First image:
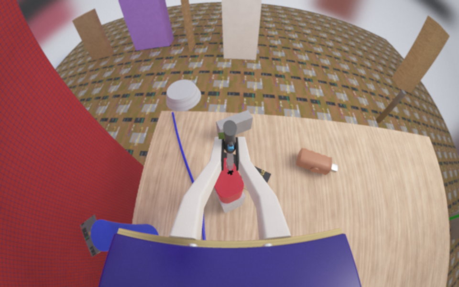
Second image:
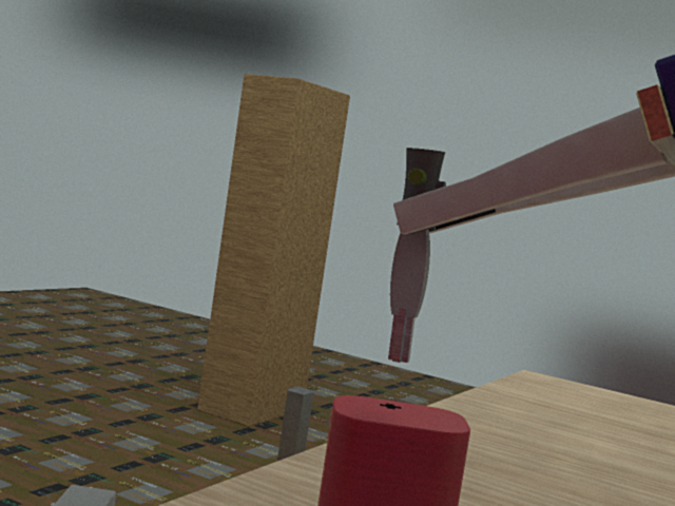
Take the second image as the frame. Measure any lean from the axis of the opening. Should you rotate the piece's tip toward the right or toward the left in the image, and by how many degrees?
Toward the left, 1.5°
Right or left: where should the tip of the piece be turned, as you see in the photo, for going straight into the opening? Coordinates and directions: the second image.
left
